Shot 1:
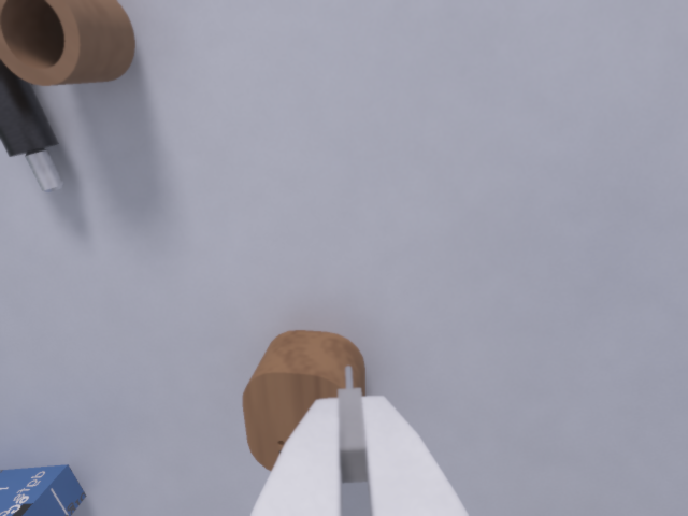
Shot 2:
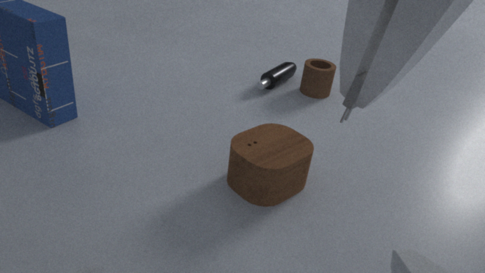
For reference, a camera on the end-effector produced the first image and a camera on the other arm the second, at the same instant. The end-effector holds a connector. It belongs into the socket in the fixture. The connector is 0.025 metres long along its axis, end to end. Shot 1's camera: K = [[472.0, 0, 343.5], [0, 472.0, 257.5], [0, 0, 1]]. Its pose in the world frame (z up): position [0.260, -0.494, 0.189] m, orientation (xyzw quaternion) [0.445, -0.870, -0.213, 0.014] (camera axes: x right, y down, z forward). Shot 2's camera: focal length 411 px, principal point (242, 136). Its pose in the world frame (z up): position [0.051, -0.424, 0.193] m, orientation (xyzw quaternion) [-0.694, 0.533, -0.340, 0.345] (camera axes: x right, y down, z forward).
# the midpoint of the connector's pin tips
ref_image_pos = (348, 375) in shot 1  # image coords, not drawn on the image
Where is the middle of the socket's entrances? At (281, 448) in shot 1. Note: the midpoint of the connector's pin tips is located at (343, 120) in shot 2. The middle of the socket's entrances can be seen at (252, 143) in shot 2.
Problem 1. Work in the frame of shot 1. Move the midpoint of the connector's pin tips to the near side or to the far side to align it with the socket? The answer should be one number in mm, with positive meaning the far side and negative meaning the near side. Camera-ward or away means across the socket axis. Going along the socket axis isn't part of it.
39
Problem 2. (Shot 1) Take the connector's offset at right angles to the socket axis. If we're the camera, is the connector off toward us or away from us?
toward us
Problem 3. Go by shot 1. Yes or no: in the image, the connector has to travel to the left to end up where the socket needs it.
Yes
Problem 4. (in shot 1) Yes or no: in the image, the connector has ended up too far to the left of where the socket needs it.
No
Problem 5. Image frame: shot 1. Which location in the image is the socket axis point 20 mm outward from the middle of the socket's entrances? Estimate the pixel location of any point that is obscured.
(257, 512)
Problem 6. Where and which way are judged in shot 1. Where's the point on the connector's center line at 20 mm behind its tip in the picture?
(352, 446)
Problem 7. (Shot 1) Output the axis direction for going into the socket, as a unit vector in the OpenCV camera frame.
[0.16, -0.38, 0.91]
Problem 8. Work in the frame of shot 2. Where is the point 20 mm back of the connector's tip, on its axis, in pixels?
(361, 84)
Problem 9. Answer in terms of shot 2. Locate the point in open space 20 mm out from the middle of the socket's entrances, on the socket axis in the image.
(257, 103)
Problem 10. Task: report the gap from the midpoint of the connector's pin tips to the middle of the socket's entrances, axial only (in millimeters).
11 mm
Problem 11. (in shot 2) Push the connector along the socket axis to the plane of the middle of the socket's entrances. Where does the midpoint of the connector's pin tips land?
(337, 142)
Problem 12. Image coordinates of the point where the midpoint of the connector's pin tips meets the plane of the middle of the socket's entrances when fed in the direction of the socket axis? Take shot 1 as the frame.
(356, 346)
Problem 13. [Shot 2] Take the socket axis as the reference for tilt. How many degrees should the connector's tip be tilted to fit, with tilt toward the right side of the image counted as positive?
8.2°
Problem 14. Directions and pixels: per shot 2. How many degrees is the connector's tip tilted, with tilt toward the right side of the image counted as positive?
-8.2°
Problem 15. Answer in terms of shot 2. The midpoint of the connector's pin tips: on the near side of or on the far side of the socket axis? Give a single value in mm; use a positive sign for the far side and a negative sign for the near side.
16
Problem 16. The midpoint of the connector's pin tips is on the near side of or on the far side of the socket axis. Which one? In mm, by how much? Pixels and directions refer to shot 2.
far side, 16 mm
